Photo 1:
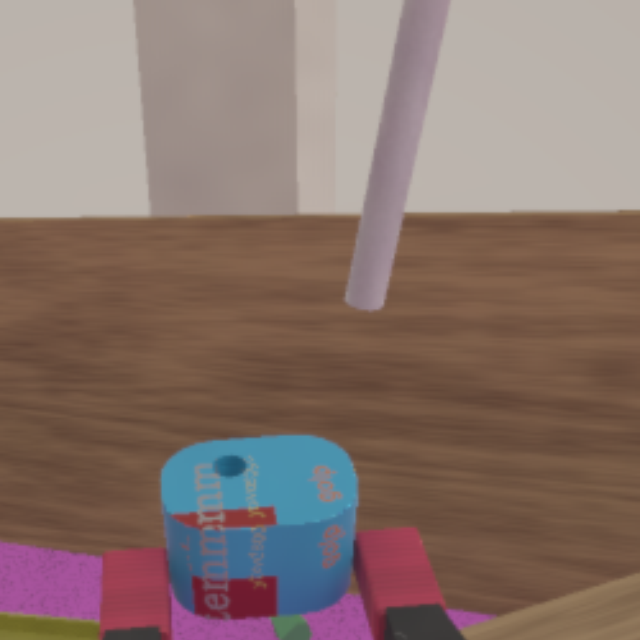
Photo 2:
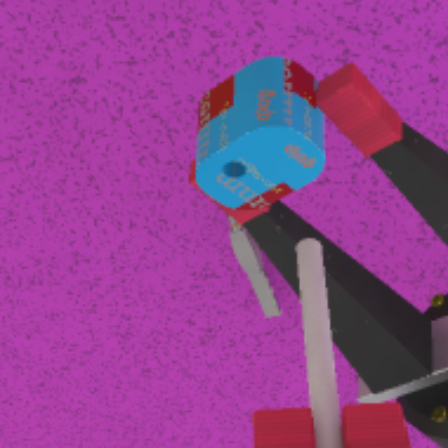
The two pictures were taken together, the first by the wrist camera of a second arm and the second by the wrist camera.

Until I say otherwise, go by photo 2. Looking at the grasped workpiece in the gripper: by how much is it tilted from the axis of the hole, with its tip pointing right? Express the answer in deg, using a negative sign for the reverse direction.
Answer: -3

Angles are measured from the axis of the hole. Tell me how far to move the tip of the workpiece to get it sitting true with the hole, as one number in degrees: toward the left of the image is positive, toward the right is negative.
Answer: -3°

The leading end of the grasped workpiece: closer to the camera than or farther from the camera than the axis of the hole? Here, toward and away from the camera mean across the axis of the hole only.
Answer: closer

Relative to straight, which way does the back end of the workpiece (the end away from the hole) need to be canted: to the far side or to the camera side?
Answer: Far side

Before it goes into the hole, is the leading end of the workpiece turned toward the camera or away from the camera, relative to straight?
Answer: away
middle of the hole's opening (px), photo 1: (229, 465)
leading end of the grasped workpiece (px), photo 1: (363, 302)
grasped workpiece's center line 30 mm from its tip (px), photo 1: (417, 48)
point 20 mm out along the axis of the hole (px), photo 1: (224, 353)
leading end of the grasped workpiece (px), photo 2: (308, 247)
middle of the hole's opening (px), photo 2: (234, 169)
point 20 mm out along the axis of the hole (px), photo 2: (232, 244)
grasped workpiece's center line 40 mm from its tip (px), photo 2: (325, 408)
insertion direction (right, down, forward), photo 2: [0.00, -0.92, 0.38]
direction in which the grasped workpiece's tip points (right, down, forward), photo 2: [-0.06, -0.84, 0.54]
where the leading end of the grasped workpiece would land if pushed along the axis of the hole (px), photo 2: (307, 139)
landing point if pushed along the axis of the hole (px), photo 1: (352, 467)
